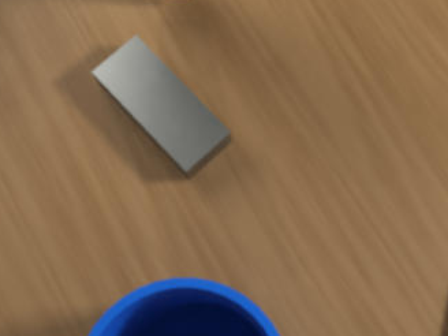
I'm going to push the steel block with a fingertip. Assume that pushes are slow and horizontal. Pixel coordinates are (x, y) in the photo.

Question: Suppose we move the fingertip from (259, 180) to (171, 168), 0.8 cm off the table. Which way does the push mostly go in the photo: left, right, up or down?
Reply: left

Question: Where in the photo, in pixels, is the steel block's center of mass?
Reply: (162, 107)

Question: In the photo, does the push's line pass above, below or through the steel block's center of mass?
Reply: Below it

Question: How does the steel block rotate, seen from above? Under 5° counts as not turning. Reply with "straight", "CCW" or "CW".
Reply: CW
